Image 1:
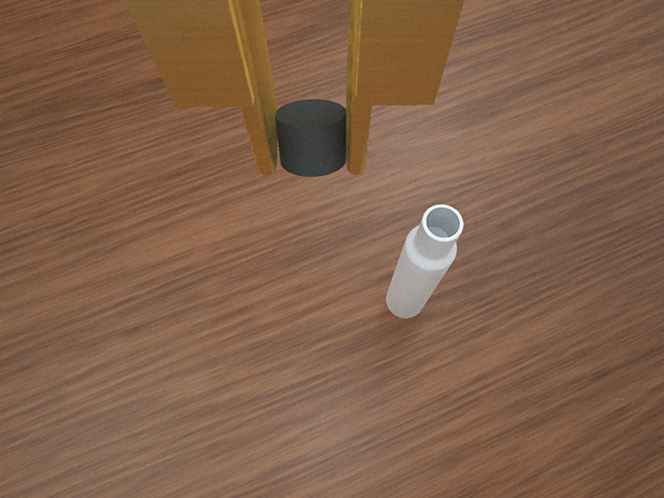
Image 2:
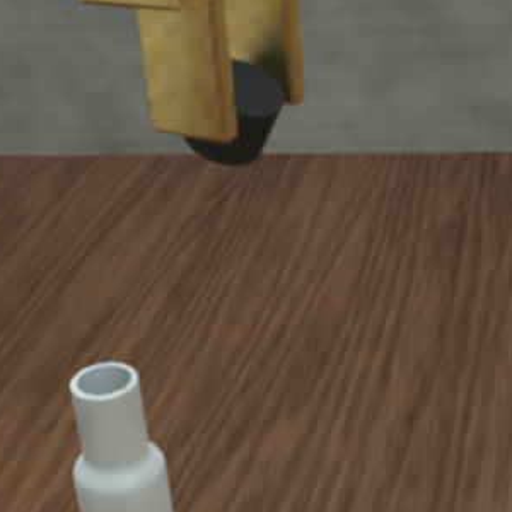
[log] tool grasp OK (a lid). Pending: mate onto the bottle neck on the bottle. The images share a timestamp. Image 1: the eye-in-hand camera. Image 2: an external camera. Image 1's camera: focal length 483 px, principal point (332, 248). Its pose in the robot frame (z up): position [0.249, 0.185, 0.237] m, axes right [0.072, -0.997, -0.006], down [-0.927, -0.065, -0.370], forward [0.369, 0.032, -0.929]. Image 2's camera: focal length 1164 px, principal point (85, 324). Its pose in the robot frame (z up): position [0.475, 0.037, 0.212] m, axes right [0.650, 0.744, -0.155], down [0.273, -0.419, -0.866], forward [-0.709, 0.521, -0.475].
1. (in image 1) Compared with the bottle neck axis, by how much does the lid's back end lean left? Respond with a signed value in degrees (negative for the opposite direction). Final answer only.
7
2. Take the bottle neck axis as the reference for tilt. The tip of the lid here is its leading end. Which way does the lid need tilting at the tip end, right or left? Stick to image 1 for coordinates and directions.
Left
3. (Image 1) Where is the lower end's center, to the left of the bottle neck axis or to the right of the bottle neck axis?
left
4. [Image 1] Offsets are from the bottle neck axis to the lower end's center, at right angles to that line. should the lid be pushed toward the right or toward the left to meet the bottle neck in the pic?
toward the right
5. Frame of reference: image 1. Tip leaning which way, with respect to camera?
Toward the camera.
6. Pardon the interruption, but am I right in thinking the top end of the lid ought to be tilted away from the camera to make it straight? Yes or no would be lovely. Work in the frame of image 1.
No
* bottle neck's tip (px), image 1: (442, 222)
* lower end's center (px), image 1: (313, 160)
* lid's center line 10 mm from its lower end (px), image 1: (311, 124)
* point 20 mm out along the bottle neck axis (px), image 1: (457, 193)
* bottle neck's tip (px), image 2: (103, 380)
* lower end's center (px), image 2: (221, 137)
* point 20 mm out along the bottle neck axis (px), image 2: (88, 290)
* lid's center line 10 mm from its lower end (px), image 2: (237, 99)
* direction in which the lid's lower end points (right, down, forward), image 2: [-0.23, 0.64, 0.73]
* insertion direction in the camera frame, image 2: [0.15, 0.87, 0.48]
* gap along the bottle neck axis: 36 mm
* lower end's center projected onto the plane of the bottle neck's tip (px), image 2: (237, 293)
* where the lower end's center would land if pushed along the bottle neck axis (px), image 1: (318, 219)
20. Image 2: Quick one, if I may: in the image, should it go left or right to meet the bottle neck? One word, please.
left
